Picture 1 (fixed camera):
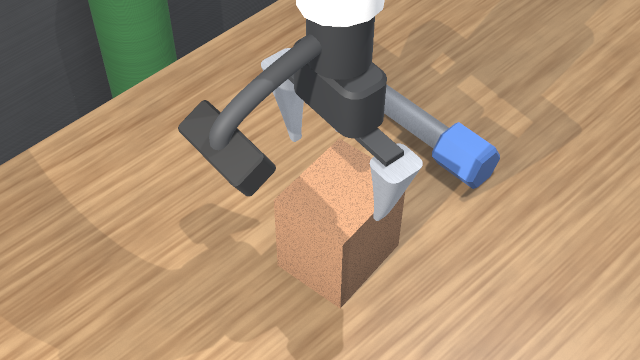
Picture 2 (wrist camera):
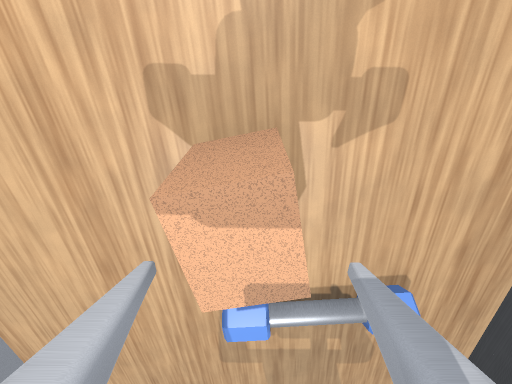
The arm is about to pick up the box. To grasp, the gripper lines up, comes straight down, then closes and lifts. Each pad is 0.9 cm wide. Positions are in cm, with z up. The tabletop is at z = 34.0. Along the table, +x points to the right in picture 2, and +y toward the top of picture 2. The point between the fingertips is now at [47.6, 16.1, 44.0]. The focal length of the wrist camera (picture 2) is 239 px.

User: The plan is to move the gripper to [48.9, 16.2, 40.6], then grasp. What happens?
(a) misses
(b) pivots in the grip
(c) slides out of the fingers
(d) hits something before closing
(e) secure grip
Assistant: d

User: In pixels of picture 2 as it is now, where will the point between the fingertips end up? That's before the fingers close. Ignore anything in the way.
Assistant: [274, 225]

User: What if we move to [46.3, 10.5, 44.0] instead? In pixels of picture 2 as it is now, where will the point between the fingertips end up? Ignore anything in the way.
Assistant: [232, 336]

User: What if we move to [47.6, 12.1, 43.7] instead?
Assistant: [252, 313]
